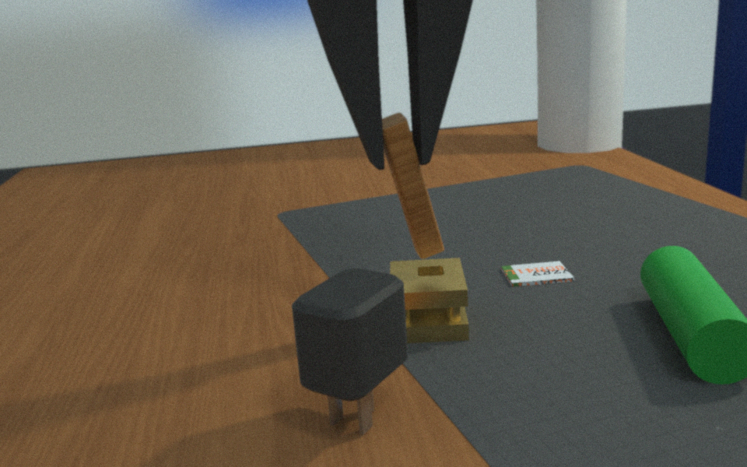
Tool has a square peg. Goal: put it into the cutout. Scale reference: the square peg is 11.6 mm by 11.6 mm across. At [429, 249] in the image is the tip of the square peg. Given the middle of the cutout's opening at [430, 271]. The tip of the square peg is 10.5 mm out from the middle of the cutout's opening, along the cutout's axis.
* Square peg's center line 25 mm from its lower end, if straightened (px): [427, 195]
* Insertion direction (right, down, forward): [0.07, 0.95, 0.31]
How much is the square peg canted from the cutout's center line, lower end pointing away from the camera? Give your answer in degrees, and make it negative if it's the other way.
+13
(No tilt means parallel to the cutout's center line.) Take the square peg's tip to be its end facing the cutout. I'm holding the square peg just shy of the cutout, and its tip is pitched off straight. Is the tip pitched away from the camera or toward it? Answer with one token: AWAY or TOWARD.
AWAY
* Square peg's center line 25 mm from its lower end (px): [415, 202]
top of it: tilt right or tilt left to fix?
right
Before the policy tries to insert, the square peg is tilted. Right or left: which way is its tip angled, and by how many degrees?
Right, 12 degrees
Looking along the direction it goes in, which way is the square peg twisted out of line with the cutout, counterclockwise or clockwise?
It's twisted 14° counterclockwise out of line.
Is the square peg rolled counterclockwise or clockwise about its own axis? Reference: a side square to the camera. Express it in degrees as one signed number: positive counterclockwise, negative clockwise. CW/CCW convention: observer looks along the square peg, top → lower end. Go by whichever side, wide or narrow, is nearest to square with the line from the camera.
+10
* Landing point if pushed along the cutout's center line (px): [430, 270]
